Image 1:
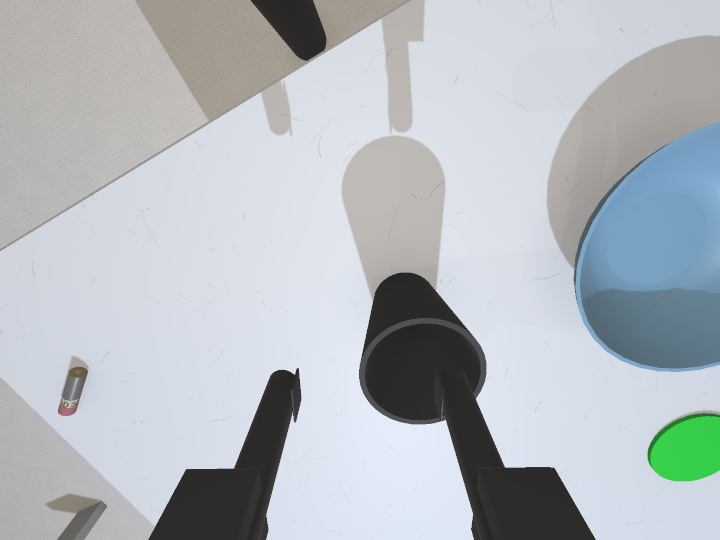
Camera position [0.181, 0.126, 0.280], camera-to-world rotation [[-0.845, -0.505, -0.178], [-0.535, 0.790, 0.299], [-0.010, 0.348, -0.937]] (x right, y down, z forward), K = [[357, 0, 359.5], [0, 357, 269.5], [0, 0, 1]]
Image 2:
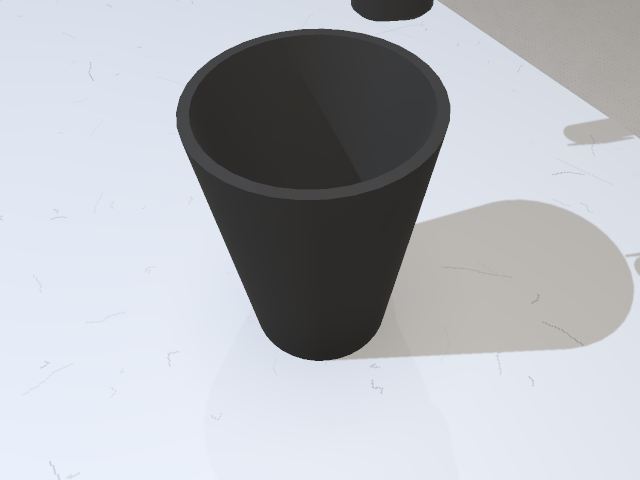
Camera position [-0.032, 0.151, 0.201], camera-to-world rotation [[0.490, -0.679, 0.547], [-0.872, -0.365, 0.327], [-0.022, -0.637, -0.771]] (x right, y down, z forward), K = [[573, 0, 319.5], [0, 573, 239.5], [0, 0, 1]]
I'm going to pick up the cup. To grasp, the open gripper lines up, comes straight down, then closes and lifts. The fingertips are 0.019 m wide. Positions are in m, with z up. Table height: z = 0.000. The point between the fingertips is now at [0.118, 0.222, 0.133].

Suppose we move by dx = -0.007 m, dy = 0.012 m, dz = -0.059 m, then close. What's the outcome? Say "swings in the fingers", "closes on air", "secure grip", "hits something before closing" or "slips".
secure grip
